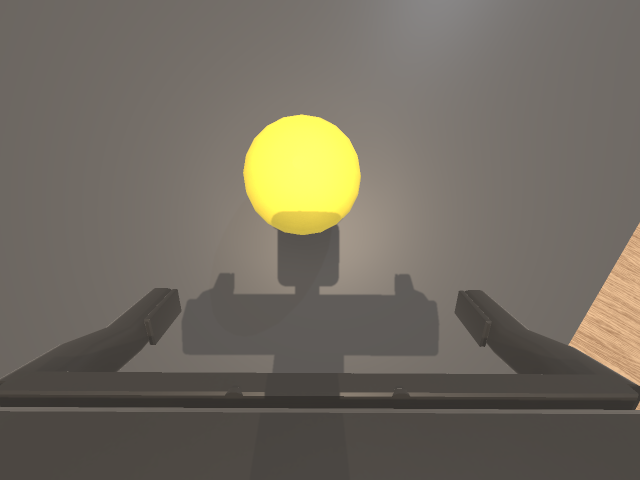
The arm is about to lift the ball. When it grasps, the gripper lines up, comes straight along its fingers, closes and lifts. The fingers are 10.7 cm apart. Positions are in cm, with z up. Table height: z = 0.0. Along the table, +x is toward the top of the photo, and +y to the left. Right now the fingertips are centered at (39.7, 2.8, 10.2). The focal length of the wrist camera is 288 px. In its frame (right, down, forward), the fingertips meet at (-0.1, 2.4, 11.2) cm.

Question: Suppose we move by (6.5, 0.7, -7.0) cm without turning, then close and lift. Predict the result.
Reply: It's held firmly, and lifts cleanly.

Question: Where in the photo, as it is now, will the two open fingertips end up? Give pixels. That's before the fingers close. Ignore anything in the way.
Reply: (221, 172) and (391, 173)
